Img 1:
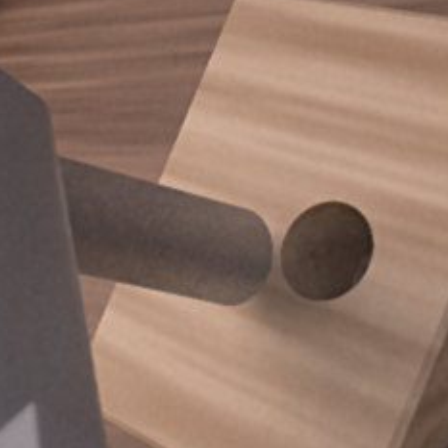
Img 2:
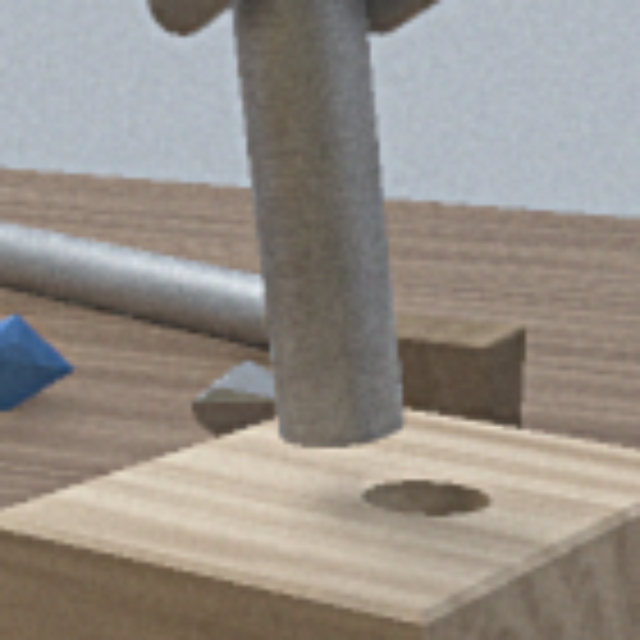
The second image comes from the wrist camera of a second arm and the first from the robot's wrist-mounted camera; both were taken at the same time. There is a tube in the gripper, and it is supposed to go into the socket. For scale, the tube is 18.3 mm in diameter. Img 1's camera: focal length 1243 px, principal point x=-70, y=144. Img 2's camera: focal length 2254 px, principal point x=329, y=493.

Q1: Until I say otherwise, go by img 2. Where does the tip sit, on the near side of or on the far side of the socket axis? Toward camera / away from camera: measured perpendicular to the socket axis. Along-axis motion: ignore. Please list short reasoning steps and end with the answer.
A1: Img 2: tip at x=341, y=427, socket at x=426, y=497
Img 1: tip at x=233, y=256, socket at x=325, y=250
Let g be the gap along the axis, d the offset away from img 2's camera, and s the offset to the right in img 2
s ≈ -12.8 mm
In img 2 it looks 9.6 mm out along the axis: 0.96 g + 0.27 d + 0.01 s = 9.6
In img 1 it looks 8.7 mm across the axis (down is positive): -0.8 d - 0.6 s = 8.7
Solving: g = 10.5 mm, d = -1.3 mm
Final answer: Near side
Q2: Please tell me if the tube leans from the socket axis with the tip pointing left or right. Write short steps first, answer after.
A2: Tip at x=341, y=427
50 mm back along its center line: x=306, y=84
If it were straight, that would be at x=353, y=79
The difference has a component of 46.5 px left
At about 7.22 px/mm, that's 46.5 / 7.22 = 6.4 mm
Its rear end leans asin(6.4 / 50) = 7° that way, so its tip points right
Final answer: Right
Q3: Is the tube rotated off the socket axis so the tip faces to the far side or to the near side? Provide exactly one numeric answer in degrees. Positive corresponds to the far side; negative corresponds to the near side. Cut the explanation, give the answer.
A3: 4
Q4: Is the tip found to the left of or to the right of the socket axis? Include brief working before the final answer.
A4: Tip at x=341, y=427, socket at x=426, y=497
Gap along the axis ≈ 10.4 mm
Pushed straight in, it lands at x=339, y=496
Its miss has a component of 87.2 px left
Scale that way ≈ 6.82 px/mm
Offset = 87.2 / 6.82 = 12.8 mm
Final answer: Left
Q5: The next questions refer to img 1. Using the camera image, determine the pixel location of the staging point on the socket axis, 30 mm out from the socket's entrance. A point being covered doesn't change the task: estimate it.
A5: x=229, y=201
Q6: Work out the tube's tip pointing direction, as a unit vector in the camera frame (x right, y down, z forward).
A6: [0.81, 0.22, 0.54]
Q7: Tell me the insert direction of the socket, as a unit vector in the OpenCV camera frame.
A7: [0.73, 0.33, 0.60]
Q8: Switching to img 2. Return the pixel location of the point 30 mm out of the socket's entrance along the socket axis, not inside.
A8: x=435, y=296
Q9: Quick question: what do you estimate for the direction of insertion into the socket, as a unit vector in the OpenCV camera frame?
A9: [-0.03, 0.96, 0.27]
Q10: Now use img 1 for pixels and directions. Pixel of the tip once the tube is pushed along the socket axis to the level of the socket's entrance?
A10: x=265, y=271
